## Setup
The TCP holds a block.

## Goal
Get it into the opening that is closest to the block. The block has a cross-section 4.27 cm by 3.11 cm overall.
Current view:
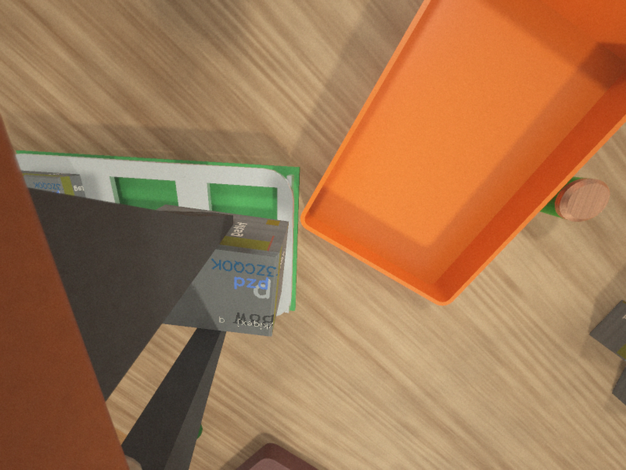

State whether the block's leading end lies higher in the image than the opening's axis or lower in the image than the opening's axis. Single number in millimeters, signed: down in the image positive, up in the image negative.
0.0

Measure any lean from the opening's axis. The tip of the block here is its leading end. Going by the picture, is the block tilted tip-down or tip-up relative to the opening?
tip-up

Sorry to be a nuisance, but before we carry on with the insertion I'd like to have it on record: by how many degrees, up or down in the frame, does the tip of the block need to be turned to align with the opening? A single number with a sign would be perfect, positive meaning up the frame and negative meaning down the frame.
-6°

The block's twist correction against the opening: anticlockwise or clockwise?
The twist correction is anticlockwise.

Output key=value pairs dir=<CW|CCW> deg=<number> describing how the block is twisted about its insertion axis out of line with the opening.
dir=CW deg=5

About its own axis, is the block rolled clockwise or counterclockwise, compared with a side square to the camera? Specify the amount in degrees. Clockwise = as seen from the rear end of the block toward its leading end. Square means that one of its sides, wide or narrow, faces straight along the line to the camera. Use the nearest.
29 deg counterclockwise

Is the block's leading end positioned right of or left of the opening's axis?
Right

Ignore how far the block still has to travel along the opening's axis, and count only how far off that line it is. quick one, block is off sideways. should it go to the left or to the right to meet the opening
to the left

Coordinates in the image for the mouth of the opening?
(242, 211)

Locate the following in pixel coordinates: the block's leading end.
(229, 250)

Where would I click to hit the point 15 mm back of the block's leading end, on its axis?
(213, 272)

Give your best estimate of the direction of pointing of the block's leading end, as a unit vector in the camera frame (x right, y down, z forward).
[0.02, -0.42, 0.91]

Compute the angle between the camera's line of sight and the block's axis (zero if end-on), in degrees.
35

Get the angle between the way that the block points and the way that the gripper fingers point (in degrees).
0

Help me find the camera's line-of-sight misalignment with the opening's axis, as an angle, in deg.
26

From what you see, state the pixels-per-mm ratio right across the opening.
1.5

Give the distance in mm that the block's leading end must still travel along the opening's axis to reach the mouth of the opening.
61.5 mm

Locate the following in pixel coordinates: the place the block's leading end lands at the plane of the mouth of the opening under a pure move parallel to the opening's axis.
(271, 211)
